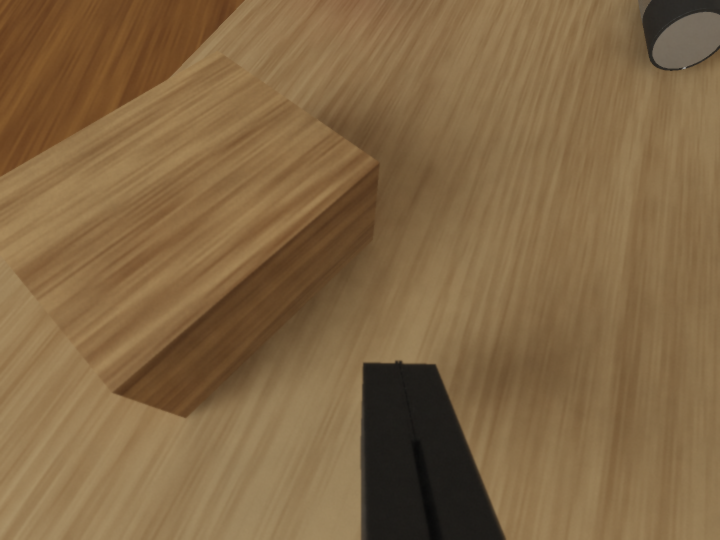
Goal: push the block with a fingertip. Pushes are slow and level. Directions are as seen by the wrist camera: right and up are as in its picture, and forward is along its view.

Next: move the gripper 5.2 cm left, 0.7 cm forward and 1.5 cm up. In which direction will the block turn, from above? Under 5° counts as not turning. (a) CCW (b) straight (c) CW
c
